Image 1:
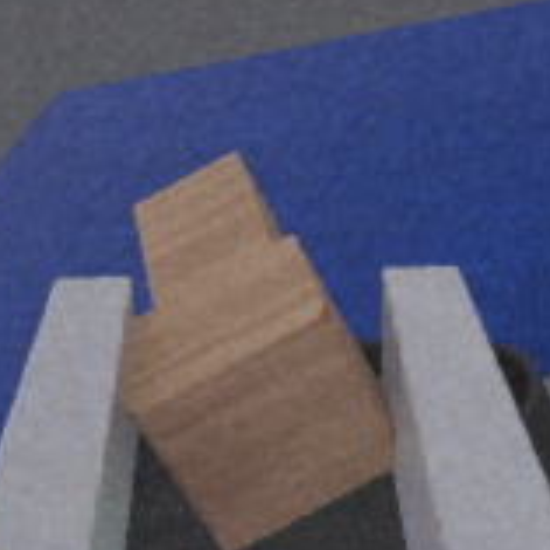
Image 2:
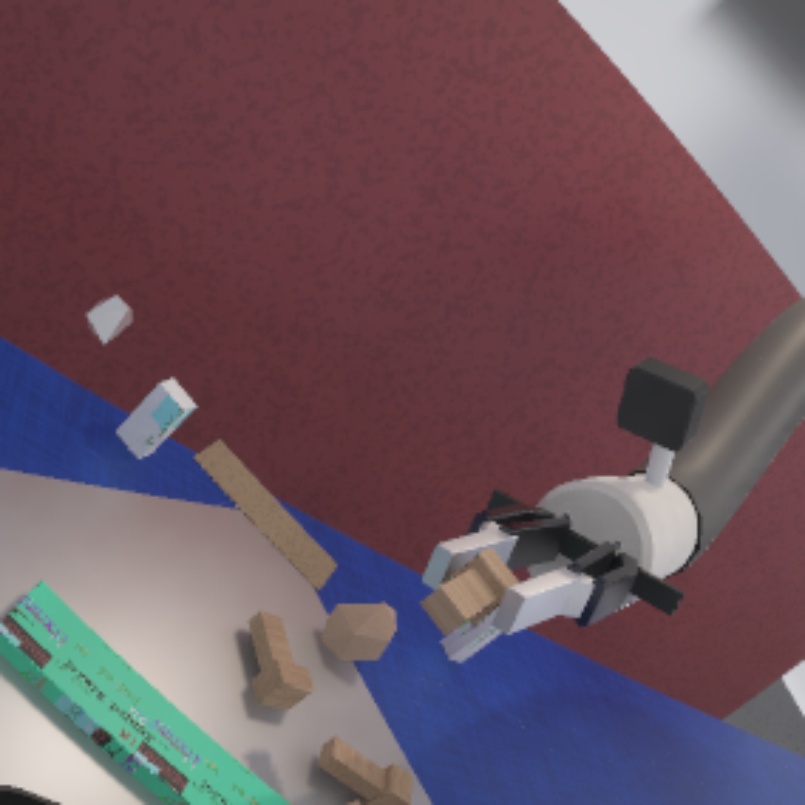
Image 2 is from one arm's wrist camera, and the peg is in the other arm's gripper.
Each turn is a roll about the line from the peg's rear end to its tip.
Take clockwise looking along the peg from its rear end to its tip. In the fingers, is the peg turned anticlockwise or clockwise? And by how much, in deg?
anticlockwise, 25°
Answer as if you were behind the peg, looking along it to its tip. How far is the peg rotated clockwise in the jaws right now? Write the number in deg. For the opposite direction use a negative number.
-25
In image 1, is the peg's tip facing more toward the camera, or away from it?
away
